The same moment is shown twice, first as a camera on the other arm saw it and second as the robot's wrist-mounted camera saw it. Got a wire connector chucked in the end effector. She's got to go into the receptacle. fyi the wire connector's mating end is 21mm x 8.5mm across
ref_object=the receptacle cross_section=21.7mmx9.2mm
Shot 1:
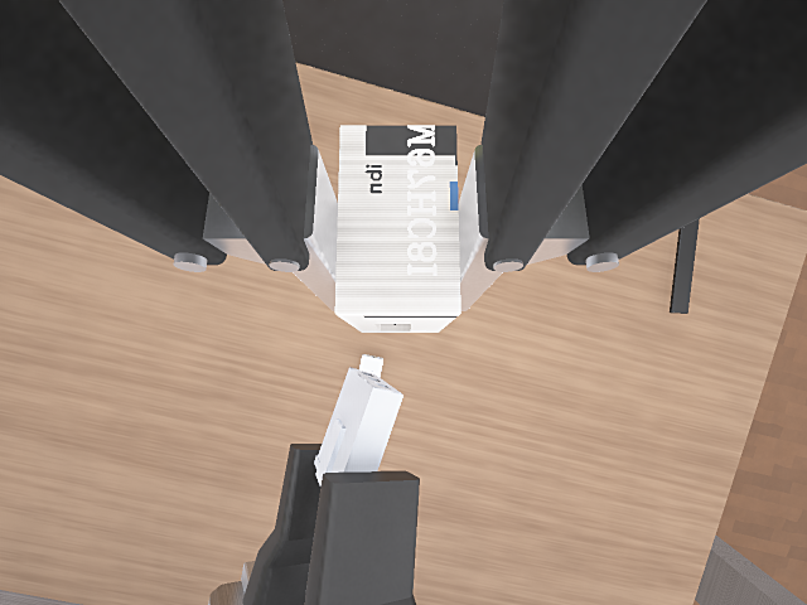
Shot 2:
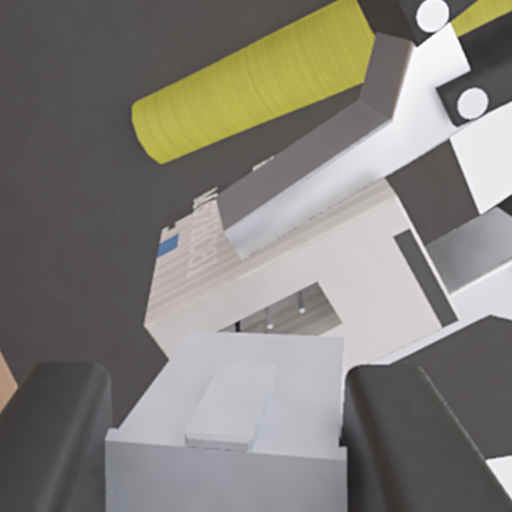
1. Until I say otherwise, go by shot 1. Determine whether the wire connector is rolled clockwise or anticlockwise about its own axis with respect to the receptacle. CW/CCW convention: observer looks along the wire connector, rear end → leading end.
clockwise
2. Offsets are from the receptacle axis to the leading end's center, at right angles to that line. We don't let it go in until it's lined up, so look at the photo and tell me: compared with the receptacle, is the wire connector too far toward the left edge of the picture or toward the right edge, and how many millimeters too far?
Toward the left edge, 5.4 mm
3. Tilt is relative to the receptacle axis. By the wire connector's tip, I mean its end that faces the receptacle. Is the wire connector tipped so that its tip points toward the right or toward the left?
Its tip points toward the right.
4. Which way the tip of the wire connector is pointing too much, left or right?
It points too much to the right.
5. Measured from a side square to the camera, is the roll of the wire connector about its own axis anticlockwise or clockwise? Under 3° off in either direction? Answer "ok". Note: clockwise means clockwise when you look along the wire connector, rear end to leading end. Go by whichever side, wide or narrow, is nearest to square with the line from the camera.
clockwise
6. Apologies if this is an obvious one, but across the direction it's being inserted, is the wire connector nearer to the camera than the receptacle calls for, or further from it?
nearer
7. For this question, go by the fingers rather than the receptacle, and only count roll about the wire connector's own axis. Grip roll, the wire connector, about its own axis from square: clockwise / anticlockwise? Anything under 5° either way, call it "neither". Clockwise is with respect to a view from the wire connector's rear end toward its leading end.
neither
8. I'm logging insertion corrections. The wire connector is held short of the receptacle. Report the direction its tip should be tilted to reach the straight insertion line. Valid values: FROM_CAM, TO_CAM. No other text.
FROM_CAM
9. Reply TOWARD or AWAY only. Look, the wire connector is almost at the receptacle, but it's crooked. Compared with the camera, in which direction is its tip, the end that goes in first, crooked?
TOWARD
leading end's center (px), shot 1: (374, 379)
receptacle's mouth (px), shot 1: (394, 328)
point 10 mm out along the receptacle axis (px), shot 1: (394, 364)
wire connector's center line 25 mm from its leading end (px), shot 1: (343, 469)
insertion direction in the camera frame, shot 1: [0.00, -0.99, 0.14]
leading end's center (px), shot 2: (267, 363)
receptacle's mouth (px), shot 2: (270, 332)
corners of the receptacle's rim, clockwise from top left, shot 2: (198, 340), (317, 281), (343, 323), (227, 379)
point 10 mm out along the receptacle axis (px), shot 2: (276, 373)
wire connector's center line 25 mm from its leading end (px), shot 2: (229, 469)
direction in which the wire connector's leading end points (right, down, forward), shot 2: [0.21, -0.10, 0.97]
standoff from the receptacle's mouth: 14.1 mm
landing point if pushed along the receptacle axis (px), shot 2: (260, 305)
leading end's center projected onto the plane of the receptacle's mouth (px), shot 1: (375, 327)
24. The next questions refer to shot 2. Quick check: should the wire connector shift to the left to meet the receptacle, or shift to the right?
It should shift to the right.
